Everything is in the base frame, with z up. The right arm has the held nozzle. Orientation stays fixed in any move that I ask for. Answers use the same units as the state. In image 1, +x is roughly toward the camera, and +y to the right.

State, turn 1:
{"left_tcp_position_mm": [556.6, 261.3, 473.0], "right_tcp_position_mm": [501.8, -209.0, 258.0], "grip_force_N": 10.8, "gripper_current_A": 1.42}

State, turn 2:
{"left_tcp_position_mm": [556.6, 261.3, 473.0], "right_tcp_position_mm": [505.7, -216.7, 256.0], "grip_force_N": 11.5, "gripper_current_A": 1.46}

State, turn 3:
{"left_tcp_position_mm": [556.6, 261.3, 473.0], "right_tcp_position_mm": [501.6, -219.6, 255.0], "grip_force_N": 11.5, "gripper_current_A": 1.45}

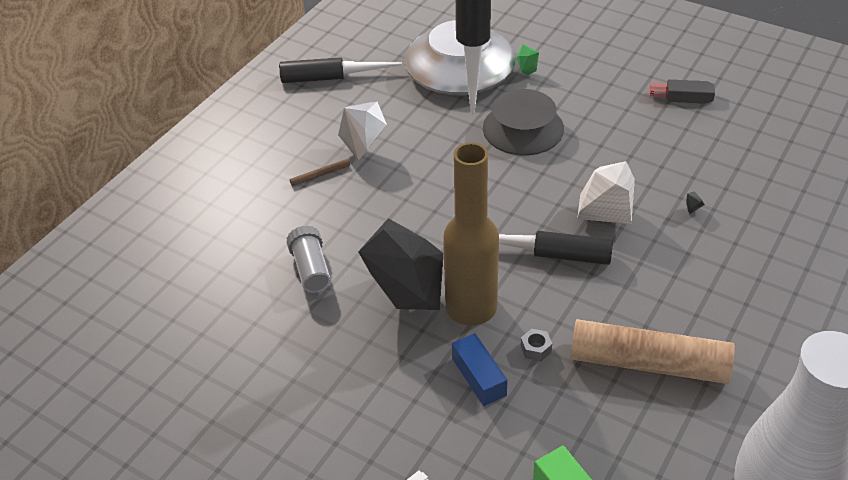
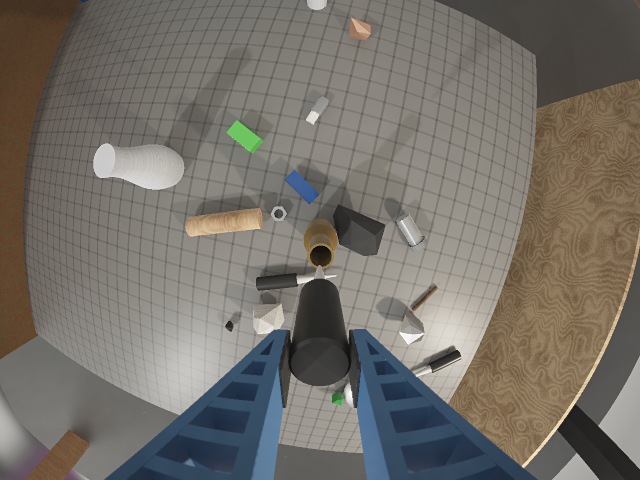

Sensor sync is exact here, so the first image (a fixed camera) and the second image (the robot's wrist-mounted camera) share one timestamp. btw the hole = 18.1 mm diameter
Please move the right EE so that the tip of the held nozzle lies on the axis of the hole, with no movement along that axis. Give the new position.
[501.4, -220.8, 255.0]
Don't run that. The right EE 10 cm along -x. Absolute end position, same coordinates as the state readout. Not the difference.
[401.6, -219.6, 255.0]
